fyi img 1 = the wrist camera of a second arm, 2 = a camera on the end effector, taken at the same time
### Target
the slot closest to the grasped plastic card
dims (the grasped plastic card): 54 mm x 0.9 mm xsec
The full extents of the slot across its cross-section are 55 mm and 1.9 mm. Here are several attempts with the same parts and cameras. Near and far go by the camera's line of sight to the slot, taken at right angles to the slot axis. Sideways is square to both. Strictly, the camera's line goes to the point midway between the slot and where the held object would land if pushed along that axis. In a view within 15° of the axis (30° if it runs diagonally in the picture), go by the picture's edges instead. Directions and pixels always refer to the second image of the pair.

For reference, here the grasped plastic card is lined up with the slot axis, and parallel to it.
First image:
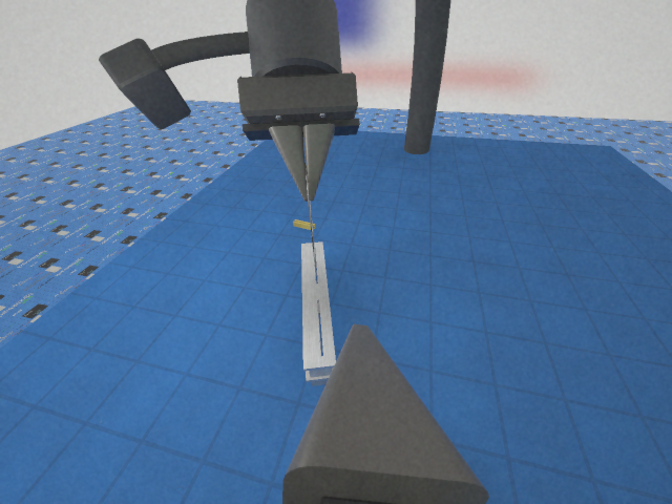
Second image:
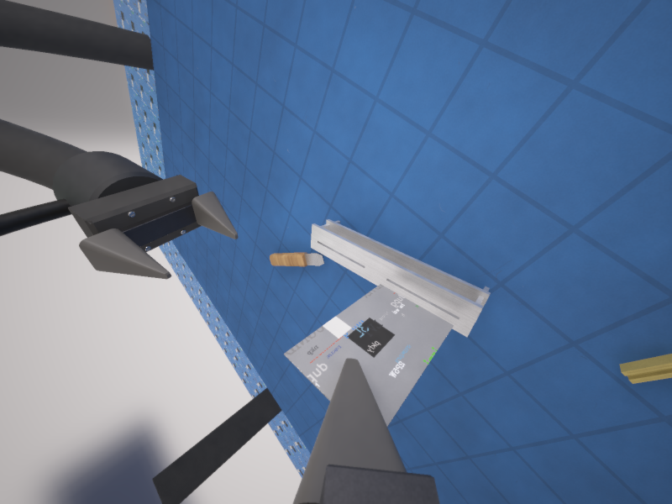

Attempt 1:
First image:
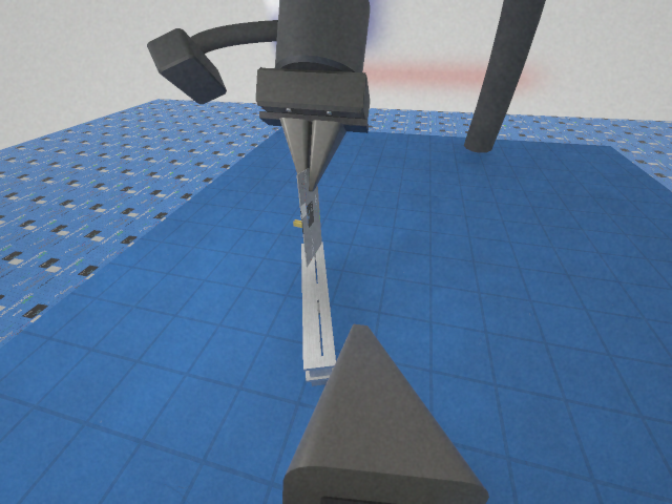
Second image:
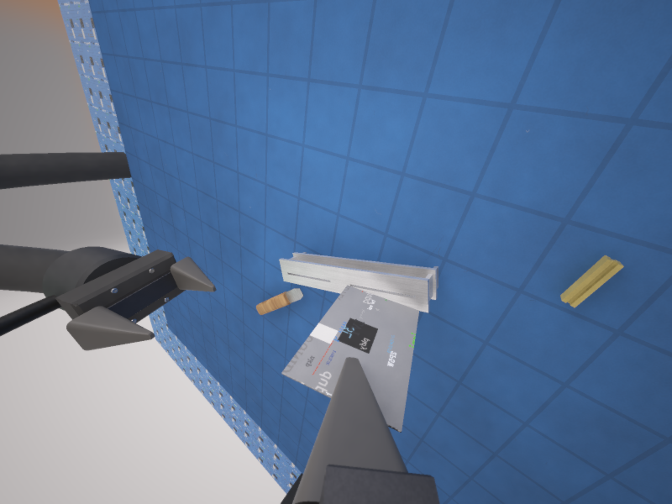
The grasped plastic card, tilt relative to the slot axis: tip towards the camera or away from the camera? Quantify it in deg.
9° away

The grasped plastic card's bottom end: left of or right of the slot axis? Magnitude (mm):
4 mm right

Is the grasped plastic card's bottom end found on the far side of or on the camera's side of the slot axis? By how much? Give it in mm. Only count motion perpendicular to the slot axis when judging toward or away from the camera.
4 mm to the camera's side

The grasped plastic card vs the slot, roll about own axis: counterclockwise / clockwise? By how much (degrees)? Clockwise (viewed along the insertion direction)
18° clockwise
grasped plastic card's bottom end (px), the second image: (381, 297)
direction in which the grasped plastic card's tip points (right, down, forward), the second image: [0.35, -0.33, 0.88]

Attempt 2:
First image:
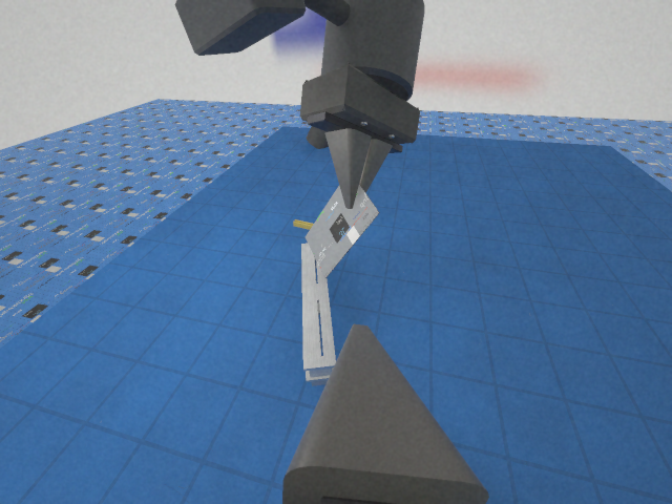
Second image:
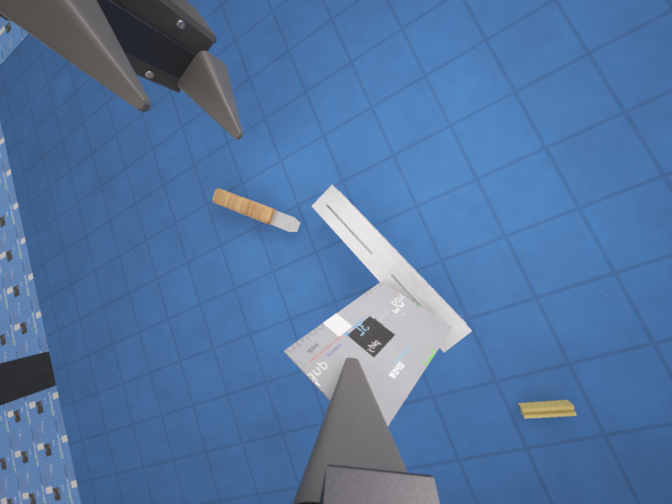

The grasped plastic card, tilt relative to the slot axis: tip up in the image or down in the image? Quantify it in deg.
19° up

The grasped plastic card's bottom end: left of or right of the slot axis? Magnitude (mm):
2 mm left

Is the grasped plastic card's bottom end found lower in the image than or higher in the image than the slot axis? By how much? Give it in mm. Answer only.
3 mm higher

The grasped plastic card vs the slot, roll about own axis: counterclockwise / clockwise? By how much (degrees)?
22° counterclockwise
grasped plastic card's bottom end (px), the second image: (414, 302)
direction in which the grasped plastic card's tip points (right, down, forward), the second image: [0.65, -0.30, 0.70]

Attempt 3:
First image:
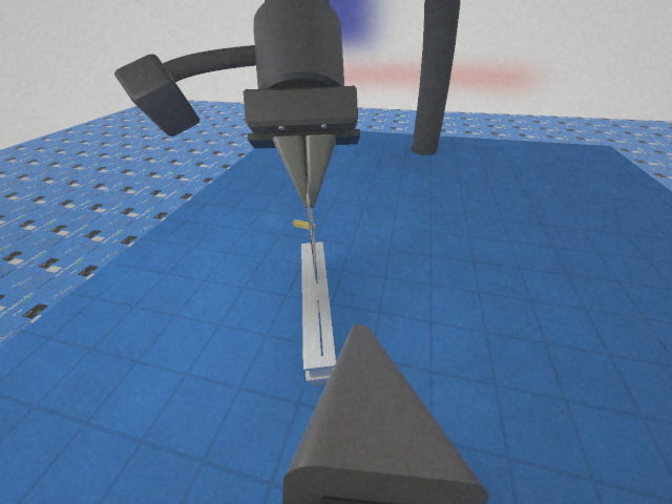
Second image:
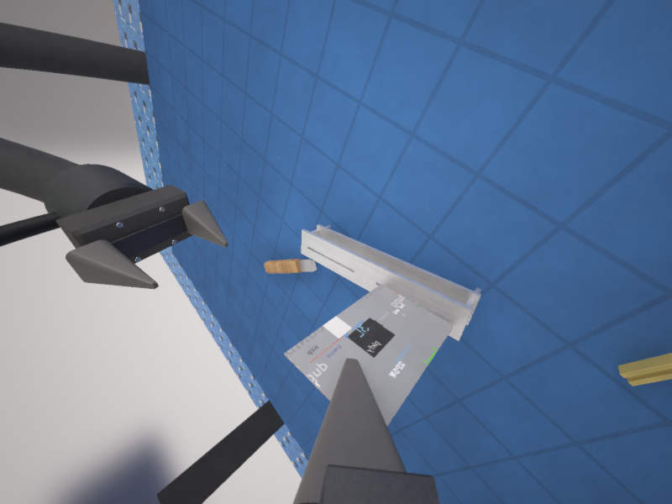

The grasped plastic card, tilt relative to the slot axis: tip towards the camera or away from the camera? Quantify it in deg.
0°

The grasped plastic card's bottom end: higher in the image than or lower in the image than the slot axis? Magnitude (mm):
3 mm lower

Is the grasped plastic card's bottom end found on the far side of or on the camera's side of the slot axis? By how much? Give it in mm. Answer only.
2 mm to the camera's side

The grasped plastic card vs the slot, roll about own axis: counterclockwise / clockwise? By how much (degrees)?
2° clockwise
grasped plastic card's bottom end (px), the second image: (414, 303)
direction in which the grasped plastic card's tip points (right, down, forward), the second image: [0.66, -0.30, 0.69]

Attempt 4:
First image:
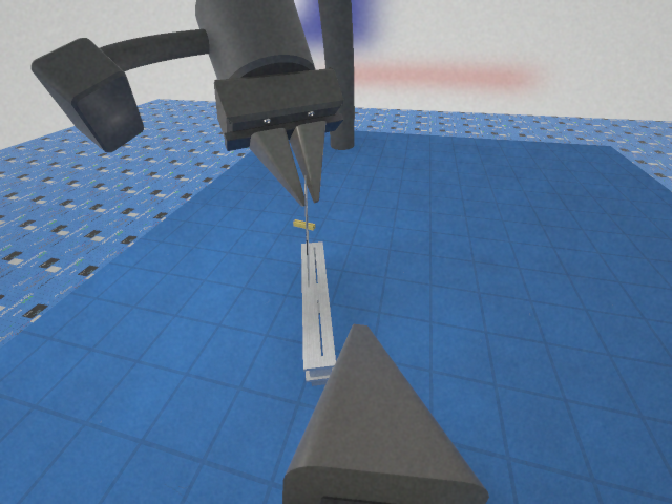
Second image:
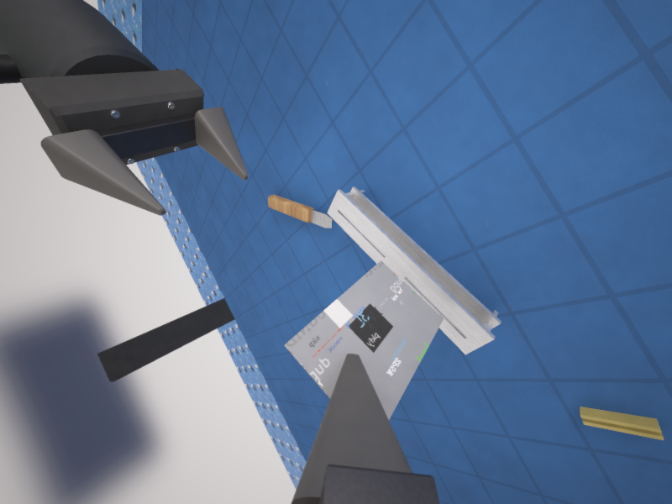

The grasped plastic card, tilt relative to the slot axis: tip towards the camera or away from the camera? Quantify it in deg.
4° towards

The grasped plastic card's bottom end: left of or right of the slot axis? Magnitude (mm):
18 mm left

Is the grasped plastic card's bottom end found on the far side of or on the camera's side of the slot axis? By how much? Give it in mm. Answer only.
8 mm to the camera's side

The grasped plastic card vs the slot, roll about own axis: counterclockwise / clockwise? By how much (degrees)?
1° clockwise
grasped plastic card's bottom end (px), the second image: (411, 288)
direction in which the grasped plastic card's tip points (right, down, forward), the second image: [0.61, -0.41, 0.68]

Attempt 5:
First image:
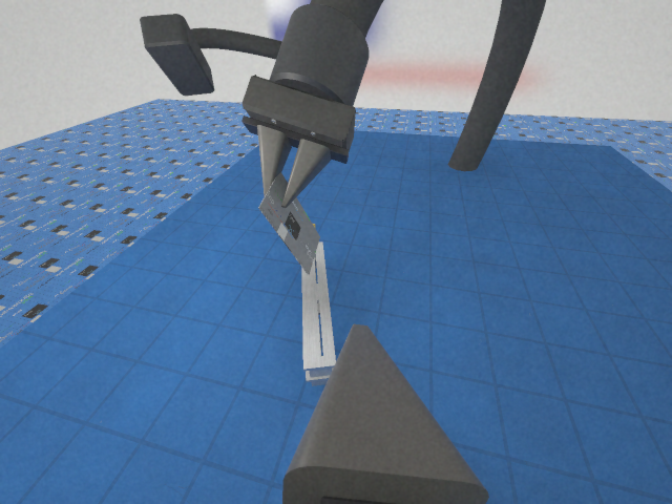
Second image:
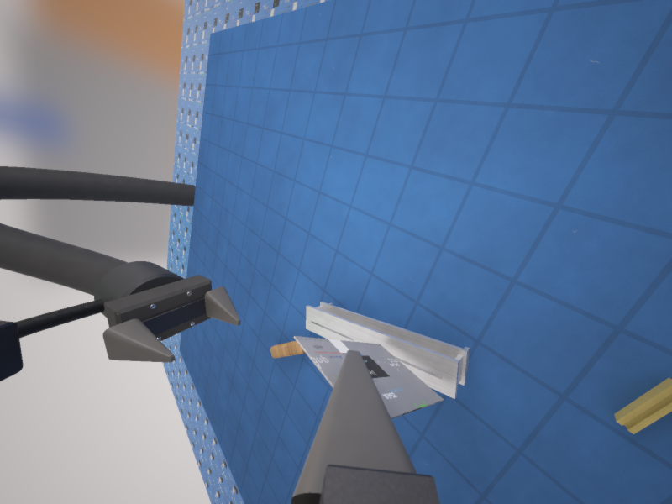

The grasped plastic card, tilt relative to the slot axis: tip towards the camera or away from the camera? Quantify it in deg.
17° away

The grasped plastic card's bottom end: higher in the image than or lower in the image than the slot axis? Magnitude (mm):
5 mm lower

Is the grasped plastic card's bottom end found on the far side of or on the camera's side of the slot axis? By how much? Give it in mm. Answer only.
4 mm to the camera's side

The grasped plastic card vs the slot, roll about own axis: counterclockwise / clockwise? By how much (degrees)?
17° clockwise
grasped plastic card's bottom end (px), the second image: (407, 369)
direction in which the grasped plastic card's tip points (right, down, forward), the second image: [0.62, 0.32, 0.71]
